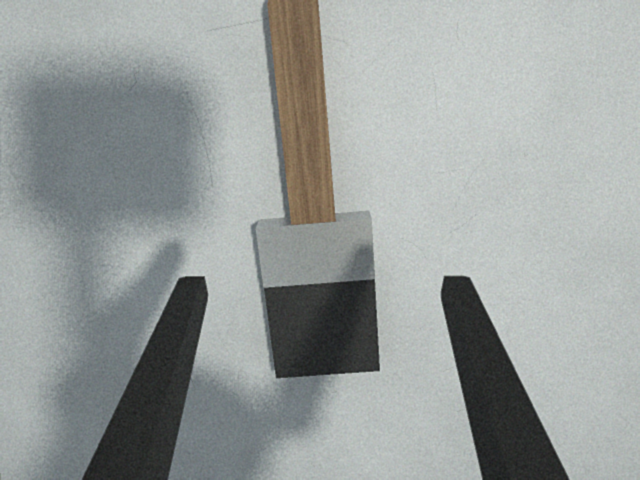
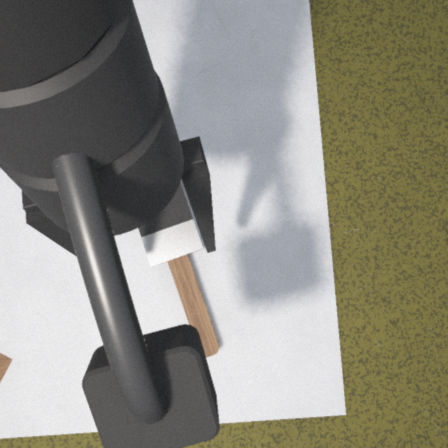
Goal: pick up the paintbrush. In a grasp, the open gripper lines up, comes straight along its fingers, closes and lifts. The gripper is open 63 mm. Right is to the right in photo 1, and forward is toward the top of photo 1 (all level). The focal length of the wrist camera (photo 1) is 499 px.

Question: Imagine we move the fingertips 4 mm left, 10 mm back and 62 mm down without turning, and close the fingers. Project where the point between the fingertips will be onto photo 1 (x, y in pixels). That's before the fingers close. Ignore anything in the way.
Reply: (314, 244)

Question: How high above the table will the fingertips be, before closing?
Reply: 20 mm

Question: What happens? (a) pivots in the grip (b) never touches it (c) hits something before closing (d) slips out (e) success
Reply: b
